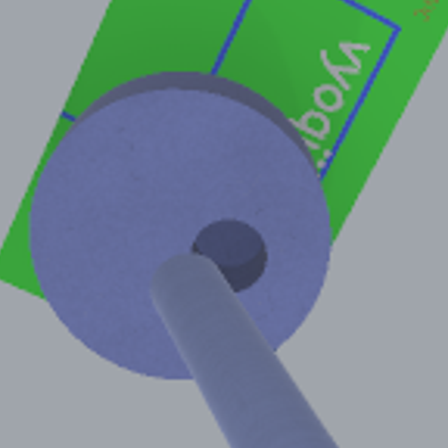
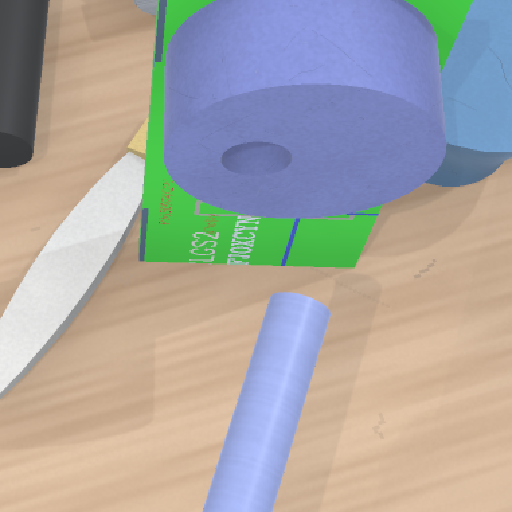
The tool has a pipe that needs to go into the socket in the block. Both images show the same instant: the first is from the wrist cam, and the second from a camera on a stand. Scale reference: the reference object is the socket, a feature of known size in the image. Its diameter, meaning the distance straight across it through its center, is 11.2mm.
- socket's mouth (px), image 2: [256, 159]
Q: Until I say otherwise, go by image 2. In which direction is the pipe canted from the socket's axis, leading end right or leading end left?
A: right
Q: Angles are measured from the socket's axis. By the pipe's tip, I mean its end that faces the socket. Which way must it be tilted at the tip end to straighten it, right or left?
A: left
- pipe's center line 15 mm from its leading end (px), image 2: [272, 397]
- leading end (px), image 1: [186, 286]
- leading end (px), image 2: [299, 306]
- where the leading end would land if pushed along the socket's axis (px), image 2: [295, 161]
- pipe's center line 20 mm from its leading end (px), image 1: [228, 357]
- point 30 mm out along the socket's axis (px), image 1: [228, 323]
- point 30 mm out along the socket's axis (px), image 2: [259, 336]
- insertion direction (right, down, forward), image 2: [0.04, -0.91, 0.42]
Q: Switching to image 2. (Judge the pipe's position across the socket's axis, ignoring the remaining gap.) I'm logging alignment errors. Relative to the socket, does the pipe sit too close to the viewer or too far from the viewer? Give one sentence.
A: It sits too far from the viewer.
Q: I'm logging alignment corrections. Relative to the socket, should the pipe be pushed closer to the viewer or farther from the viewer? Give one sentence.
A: It should be pushed closer to the viewer.
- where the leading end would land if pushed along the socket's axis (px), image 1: [192, 235]
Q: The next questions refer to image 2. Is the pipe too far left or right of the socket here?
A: right
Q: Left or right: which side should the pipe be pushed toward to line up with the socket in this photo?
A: left
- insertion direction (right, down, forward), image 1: [-0.08, -0.37, 0.93]
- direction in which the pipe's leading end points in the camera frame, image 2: [0.33, -0.86, 0.38]
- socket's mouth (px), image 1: [229, 256]
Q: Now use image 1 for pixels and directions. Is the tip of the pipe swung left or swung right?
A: It's swung left.
